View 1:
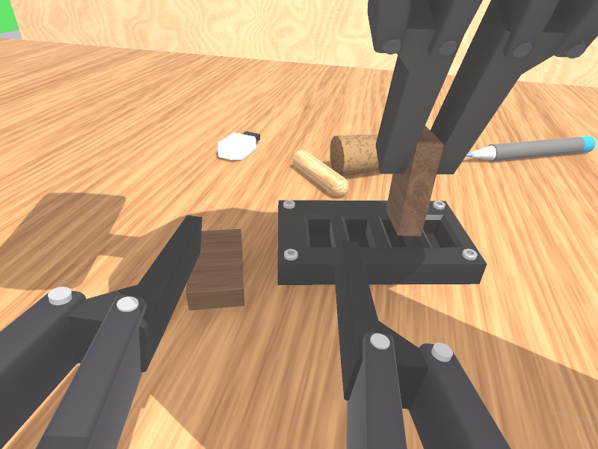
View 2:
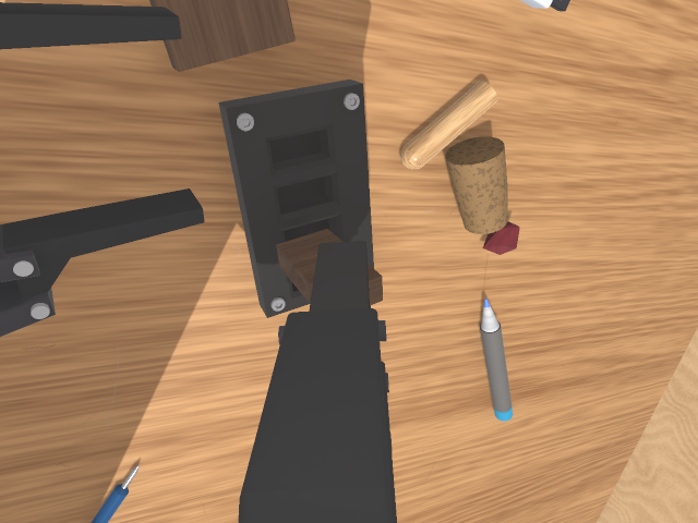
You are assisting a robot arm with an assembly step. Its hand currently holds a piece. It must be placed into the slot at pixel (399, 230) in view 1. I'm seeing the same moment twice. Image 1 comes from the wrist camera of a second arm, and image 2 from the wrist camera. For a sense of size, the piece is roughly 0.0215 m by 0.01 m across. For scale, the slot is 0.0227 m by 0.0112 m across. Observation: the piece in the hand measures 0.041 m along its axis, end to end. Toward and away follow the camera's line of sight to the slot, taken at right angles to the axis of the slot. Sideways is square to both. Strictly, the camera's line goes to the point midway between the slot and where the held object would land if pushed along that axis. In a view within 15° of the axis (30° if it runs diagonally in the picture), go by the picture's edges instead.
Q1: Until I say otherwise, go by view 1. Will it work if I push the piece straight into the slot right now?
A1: No. Swing the piece's back end 3° closer to the camera, pivoting on its tip. Shift the piece 1 mm left and 8 mm farther from the camera. Then guide it straight in.
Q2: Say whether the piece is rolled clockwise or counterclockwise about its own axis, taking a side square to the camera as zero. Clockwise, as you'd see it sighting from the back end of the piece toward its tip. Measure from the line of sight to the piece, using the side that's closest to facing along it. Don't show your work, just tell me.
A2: counterclockwise
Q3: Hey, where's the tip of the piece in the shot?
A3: (402, 223)
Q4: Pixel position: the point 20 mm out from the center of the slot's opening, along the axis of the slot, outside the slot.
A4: (406, 192)
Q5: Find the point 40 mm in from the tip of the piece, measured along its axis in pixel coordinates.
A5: (421, 134)
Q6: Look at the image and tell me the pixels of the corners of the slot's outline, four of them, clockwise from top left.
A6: (382, 216), (404, 216), (417, 244), (392, 244)
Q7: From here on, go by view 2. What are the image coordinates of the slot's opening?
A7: (313, 237)
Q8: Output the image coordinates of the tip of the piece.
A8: (303, 247)
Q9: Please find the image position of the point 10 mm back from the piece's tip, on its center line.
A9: (314, 258)
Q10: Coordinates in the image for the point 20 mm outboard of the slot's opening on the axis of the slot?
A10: (333, 258)
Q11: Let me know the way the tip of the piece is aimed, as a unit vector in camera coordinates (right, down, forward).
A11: [-0.47, -0.43, 0.77]
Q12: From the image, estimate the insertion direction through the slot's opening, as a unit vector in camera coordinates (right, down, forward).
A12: [-0.42, -0.42, 0.80]
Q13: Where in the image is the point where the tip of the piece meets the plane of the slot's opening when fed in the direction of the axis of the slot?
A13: (295, 238)
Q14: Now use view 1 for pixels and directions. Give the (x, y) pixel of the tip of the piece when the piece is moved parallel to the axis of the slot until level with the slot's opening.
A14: (399, 239)
